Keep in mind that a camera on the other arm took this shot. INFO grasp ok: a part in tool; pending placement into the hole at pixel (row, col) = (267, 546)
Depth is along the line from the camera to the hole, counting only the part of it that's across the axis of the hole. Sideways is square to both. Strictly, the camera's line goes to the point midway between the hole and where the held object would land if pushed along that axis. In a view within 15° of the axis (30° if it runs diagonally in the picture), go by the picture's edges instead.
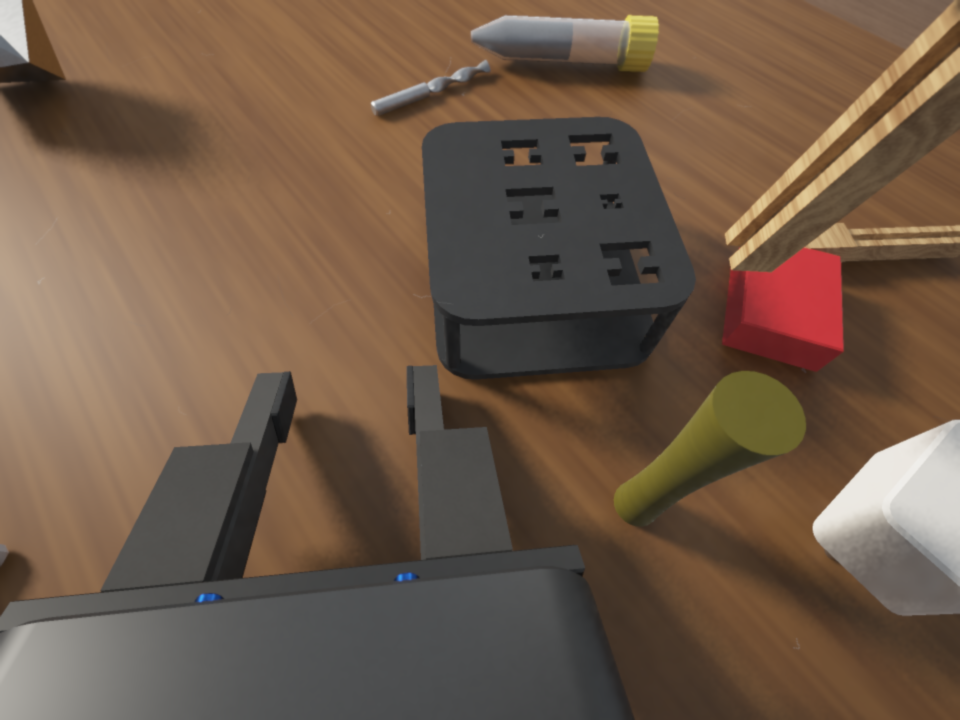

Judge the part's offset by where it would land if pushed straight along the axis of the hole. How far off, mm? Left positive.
-43 mm

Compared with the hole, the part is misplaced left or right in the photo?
Right

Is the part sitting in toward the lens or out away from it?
in

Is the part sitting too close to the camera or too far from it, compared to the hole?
Too close

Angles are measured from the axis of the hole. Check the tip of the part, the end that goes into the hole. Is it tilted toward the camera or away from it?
Away from it

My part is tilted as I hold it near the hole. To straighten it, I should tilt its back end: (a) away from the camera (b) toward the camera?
a

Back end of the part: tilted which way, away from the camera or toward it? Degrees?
Toward the camera, 7°

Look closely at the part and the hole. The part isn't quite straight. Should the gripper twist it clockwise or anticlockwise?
anticlockwise

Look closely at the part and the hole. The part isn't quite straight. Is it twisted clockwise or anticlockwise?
clockwise

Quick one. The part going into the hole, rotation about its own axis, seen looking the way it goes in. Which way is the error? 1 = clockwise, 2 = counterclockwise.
1

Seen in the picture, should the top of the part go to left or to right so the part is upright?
left

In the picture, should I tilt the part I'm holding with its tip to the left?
No

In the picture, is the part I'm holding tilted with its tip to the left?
Yes
